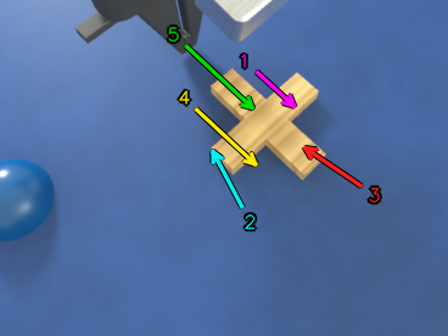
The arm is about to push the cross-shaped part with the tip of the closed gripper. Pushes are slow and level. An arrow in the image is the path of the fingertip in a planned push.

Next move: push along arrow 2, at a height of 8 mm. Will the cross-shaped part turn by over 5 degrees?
Yes
